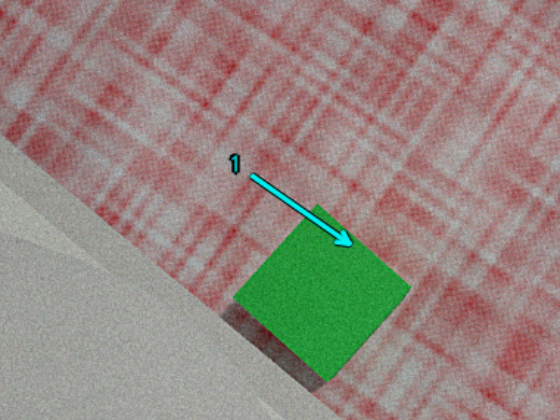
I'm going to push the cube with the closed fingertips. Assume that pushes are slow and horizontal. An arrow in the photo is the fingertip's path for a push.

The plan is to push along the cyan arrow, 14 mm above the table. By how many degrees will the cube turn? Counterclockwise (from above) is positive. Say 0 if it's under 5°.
-26
